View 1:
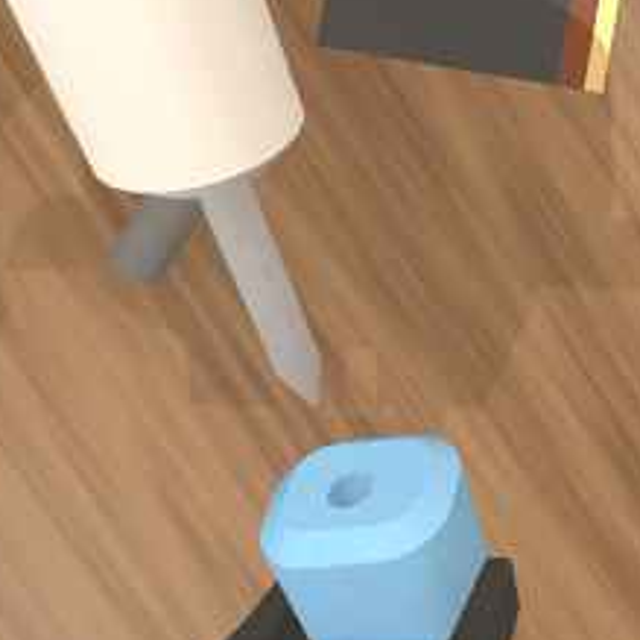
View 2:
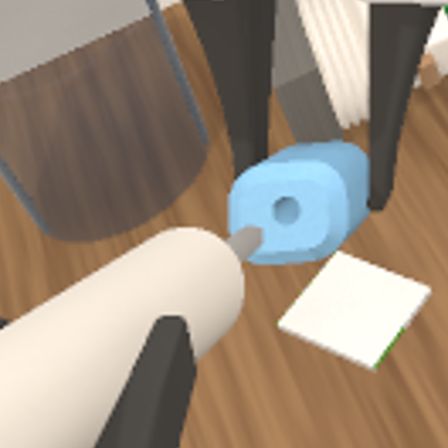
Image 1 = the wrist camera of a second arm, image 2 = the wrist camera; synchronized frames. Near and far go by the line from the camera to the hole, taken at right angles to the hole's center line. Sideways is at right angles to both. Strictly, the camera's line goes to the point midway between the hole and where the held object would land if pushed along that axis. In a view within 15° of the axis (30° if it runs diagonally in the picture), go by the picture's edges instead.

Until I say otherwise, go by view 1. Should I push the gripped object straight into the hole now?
Yes. It's lined up and straight, so guide it straight in.
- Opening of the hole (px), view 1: (350, 489)
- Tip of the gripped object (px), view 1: (315, 404)
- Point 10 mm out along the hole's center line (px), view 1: (314, 404)
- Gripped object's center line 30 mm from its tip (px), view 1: (165, 50)
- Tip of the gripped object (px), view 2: (261, 229)
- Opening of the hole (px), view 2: (286, 210)
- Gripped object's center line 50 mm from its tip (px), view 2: (51, 391)
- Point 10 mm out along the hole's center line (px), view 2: (261, 230)
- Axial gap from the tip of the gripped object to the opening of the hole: 10 mm
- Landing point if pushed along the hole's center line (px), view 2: (286, 210)
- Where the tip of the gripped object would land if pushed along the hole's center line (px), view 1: (350, 489)
